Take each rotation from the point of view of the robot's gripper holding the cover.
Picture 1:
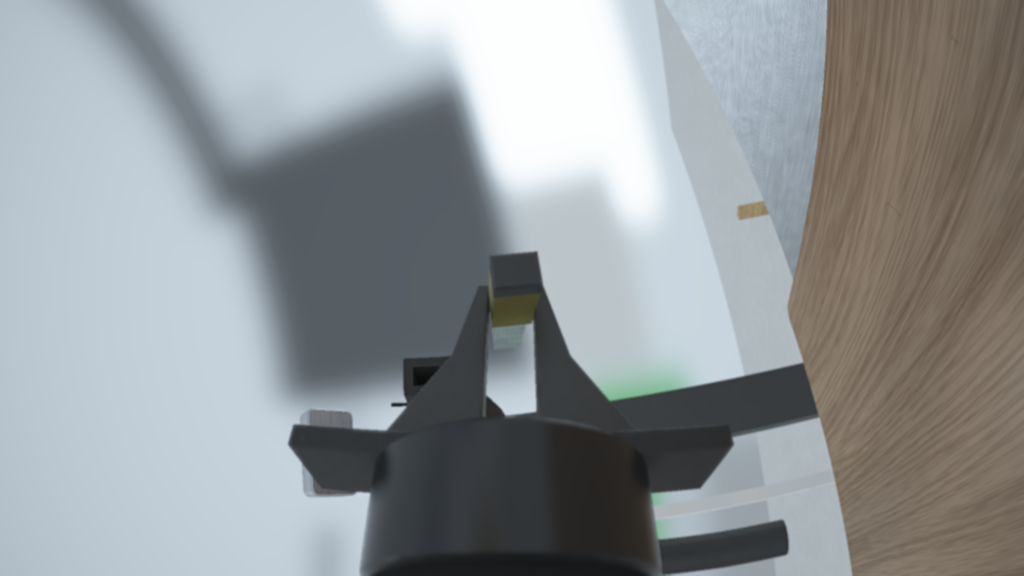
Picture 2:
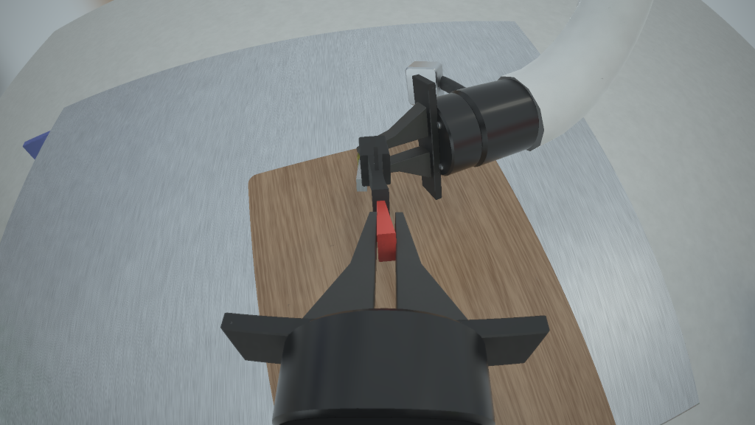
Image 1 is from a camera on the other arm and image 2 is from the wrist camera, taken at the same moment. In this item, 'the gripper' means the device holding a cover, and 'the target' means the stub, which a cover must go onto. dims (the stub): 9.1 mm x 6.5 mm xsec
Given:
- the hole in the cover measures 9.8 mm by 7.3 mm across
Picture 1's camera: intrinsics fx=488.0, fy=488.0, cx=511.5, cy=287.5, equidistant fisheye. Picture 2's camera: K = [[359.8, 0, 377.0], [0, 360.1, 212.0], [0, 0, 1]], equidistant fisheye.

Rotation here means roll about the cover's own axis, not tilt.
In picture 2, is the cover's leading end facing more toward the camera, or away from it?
away
